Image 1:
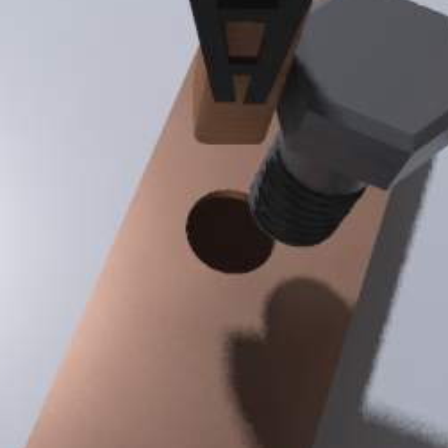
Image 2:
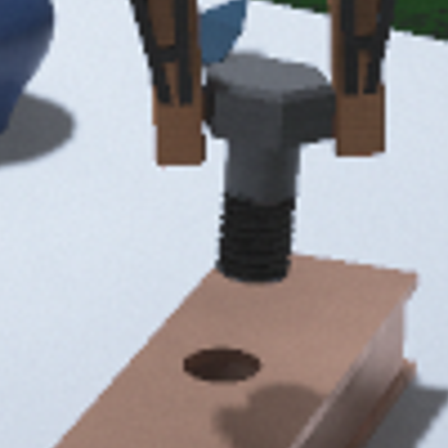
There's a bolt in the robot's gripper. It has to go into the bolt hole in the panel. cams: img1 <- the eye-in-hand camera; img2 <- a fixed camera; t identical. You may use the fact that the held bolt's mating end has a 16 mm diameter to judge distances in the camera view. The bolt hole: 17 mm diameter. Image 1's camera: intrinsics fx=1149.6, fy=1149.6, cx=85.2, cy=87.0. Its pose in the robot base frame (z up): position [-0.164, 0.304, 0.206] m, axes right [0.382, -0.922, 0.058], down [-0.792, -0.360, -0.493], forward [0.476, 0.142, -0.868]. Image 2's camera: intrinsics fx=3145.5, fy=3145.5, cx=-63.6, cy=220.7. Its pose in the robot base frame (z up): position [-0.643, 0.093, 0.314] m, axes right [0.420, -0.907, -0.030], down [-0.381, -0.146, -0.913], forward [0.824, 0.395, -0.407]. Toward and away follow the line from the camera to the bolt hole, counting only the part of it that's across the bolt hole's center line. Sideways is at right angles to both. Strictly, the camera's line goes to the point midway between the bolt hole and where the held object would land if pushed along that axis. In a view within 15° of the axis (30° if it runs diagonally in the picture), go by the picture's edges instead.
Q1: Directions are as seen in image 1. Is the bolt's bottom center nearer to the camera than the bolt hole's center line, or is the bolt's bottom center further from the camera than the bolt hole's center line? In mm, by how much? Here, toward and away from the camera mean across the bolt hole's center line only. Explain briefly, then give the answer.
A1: Image 1: bottom at [293, 206], bolt hole at [231, 231]
Image 2: bottom at [252, 272], bolt hole at [222, 365]
Let g be the gap along the axis, d the offset away from image 1's camera, and s the offset to the right in image 1
s ≈ 7.8 mm
In image 1 it looks 8.0 mm out along the axis: 0.42 g + 0.91 d - 0.04 s = 8.0
In image 2 it looks 19.6 mm out along the axis: 0.89 g + 0.41 d - 0.19 s = 19.6
Solving: g = 24.7 mm, d = -2.3 mm
So: nearer, 2.3 mm
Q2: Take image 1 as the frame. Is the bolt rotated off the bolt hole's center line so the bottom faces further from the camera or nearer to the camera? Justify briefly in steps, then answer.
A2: If it were straight, the bolt would be seen about 27° from end-on
It's seen about 33° from end-on
Its tail end leans 33 - 27 = 6° further from the camera, so its bottom points nearer to the camera
So: nearer
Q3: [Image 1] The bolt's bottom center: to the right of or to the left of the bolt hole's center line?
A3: right
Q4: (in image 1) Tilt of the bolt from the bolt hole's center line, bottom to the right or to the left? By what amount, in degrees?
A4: left, 2°
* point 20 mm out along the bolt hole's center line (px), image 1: [250, 186]
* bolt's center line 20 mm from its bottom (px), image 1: [331, 144]
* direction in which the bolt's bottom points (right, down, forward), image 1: [-0.14, 0.55, 0.82]
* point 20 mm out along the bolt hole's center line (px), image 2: [222, 281]
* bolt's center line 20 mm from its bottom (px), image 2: [260, 182]
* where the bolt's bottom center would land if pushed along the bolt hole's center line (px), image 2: [251, 376]
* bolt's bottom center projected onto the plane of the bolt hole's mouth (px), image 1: [264, 260]
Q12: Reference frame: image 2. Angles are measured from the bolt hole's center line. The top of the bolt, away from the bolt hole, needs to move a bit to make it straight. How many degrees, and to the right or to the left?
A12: 4° to the left
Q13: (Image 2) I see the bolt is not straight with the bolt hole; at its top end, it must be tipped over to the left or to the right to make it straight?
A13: It must be tipped to the left.
